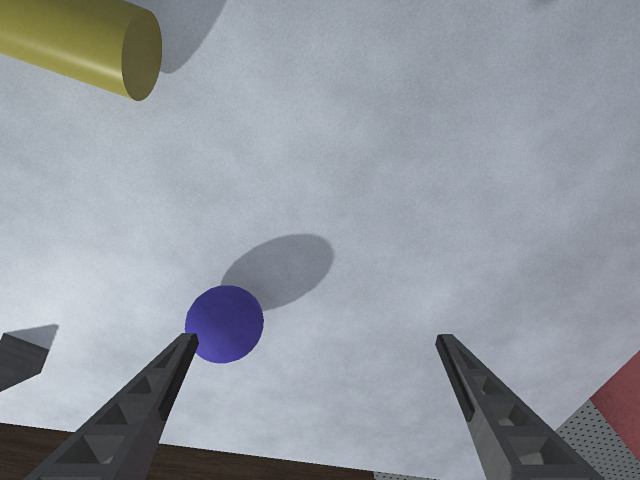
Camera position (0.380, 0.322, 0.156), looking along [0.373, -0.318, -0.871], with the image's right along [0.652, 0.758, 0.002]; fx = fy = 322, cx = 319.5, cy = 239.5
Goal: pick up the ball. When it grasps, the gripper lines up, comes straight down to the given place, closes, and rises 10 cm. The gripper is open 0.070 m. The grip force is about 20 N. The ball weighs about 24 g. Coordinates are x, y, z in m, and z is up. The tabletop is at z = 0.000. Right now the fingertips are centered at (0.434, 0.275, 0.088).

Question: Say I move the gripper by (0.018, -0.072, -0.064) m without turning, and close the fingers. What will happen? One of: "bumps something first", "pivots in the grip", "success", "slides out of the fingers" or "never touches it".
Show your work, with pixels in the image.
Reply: Open fingertips: (179, 329) and (304, 330)
Their height above the table: 0.024 m
Way in: clear.
The fingers overlap it by 0.018 m from their tips.
Width at the pads: 0.041 m
Once gripped, the pads press on it about 10° from head-on.
Weight: about 24 g
Center of mass: (225, 323), 0.002 m horizontally from the middle of where it's gripped
The pads can hold that.
Answer: success

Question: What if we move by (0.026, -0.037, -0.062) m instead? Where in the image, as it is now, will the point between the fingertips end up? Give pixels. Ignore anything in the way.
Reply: (297, 309)

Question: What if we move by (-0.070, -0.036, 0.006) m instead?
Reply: (3, 267)

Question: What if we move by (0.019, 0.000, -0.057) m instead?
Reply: (343, 268)

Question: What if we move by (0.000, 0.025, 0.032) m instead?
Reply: (420, 406)

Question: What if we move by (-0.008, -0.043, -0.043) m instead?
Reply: (232, 300)

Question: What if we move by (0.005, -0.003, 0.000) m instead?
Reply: (321, 353)

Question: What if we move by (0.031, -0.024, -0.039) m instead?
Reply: (323, 335)
